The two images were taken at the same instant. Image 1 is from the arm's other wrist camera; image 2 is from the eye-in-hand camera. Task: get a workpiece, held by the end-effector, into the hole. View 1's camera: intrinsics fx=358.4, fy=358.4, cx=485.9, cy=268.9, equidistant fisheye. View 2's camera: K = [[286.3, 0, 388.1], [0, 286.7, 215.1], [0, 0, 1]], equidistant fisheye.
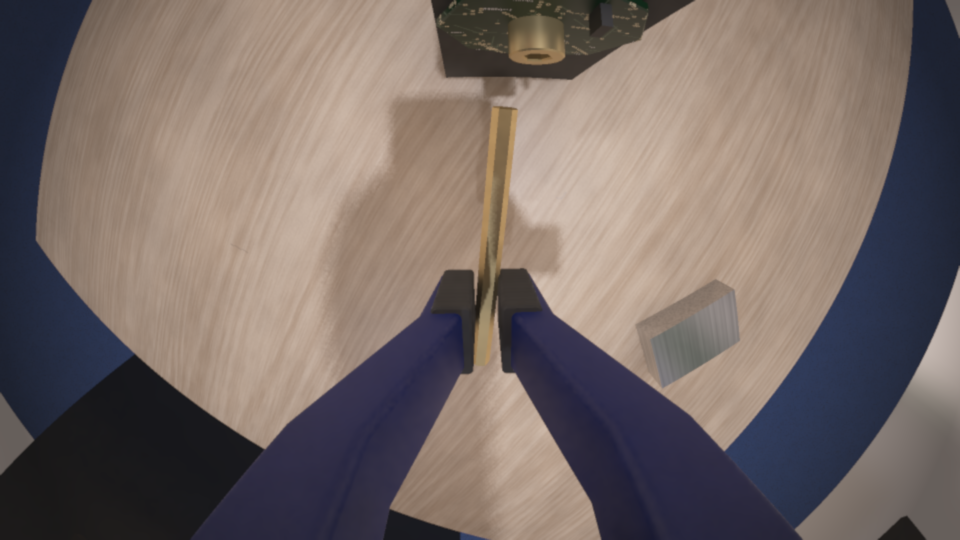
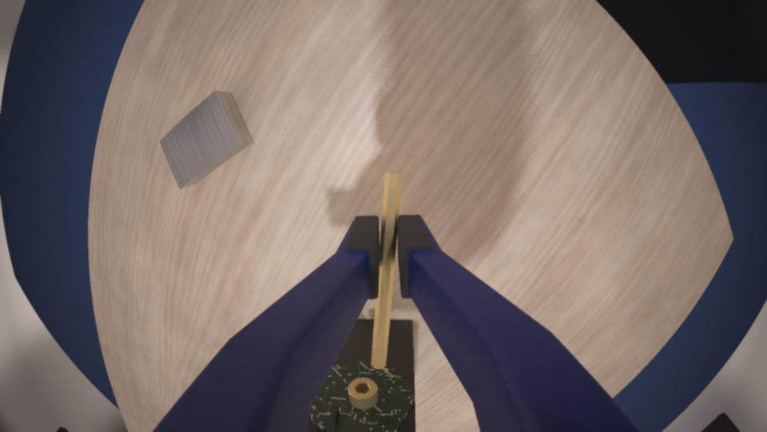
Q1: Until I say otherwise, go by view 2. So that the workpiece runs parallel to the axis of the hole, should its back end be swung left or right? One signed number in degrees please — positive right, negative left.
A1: -7
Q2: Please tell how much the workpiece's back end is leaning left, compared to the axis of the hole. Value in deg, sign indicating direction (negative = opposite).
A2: -7
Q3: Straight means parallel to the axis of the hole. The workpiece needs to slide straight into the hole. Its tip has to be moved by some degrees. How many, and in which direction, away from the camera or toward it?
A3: 12 degrees, away from the camera.
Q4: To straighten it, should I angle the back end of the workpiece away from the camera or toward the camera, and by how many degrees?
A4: Toward the camera, 12 degrees
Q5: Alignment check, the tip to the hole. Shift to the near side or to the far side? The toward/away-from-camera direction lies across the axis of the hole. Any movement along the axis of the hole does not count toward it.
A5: Near side
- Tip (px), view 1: [505, 107]
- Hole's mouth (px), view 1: [536, 57]
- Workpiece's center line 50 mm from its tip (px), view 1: [487, 286]
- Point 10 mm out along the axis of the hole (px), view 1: [538, 97]
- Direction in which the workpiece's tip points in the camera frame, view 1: [0.08, -0.87, -0.49]
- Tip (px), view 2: [378, 366]
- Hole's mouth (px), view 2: [362, 387]
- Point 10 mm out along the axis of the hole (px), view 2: [360, 373]
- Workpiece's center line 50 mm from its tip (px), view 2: [387, 253]
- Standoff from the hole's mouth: 11.9 mm
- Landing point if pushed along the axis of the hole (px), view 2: [379, 382]
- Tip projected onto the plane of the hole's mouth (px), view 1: [504, 60]
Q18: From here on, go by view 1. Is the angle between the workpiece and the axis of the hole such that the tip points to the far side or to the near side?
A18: Near side
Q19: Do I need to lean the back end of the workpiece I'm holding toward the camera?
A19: Yes.
